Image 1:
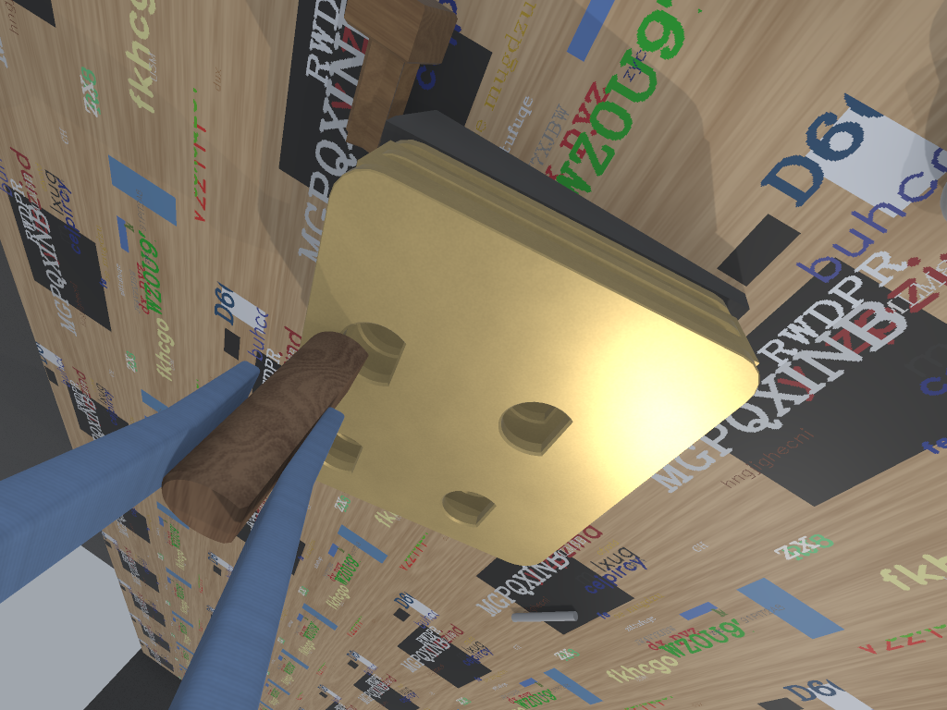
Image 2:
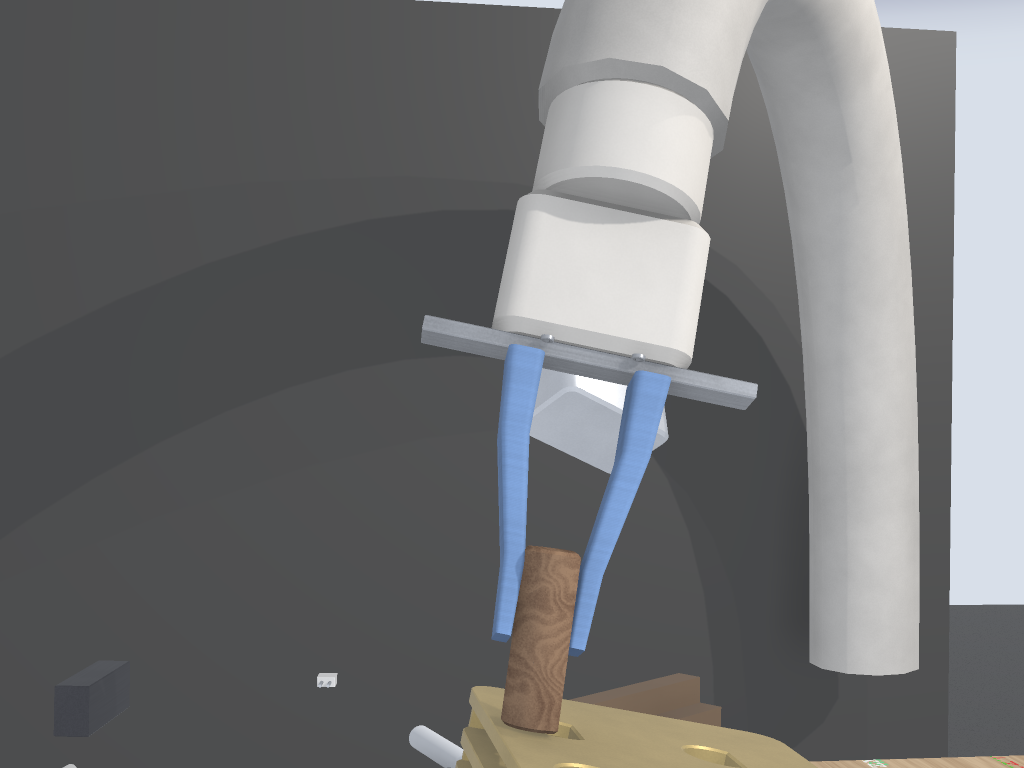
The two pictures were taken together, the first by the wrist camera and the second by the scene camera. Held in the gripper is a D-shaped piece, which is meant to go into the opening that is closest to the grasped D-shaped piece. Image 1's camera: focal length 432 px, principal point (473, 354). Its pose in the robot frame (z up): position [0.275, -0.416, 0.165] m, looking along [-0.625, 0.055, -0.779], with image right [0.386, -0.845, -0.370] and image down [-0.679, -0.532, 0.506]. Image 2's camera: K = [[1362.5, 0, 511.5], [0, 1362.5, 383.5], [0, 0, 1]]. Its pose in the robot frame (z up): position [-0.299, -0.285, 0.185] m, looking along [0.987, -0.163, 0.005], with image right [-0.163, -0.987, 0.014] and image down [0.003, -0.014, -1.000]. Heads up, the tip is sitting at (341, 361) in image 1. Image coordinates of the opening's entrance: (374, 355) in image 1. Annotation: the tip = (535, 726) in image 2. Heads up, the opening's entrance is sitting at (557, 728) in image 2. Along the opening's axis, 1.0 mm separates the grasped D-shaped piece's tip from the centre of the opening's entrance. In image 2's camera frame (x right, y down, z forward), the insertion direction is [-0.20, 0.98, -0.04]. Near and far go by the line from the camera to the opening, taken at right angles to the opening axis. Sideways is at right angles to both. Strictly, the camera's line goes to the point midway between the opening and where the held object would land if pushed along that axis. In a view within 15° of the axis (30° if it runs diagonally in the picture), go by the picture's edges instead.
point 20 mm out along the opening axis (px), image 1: (349, 396)
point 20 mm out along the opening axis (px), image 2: (568, 672)
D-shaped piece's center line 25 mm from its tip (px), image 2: (545, 654)
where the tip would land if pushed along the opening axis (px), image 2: (534, 729)
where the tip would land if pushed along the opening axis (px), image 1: (342, 359)

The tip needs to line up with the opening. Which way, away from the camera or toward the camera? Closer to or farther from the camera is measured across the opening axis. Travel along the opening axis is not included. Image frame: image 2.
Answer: away

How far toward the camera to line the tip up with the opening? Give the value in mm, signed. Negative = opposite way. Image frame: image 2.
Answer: -9.8

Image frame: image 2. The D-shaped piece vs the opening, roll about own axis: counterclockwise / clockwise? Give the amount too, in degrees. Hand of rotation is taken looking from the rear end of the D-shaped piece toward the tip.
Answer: clockwise, 7°

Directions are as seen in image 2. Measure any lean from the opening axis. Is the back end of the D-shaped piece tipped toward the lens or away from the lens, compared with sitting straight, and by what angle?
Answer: Away from the lens, 2°

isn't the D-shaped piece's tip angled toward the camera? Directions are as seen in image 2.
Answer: yes

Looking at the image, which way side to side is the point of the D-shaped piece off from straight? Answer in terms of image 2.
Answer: Right

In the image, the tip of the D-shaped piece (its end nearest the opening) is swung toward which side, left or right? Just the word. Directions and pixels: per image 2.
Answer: right

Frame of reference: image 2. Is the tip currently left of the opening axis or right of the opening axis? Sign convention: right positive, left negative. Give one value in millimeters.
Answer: -7.6

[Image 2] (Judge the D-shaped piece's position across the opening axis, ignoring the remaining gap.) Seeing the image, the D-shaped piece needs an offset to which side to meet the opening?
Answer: The right
